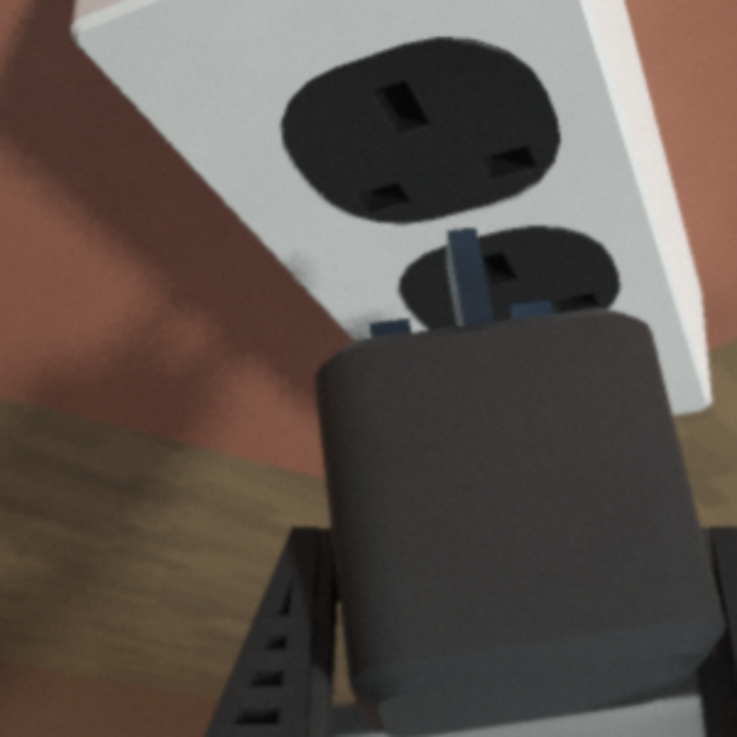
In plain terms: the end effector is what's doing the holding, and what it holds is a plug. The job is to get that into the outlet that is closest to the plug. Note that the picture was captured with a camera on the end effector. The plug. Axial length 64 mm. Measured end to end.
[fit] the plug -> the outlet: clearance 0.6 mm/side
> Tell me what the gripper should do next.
Tilt the plug's back end 8 degrees left and 2 degrees away from the camera, pivoting on its leading end. Turn it 22 degrees counterclockwise, as seen from its back end. Shift the plug 5.7 mm left and 0.8 mm away from the camera. Then push it straight in.
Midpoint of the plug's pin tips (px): [460, 278]
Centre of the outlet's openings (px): [421, 143]
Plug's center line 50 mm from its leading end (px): [517, 599]
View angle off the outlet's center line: 49 degrees
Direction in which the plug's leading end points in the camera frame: [-0.14, -0.94, 0.32]
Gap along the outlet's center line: 24.6 mm
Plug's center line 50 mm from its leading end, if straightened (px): [465, 607]
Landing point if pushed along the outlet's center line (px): [458, 140]
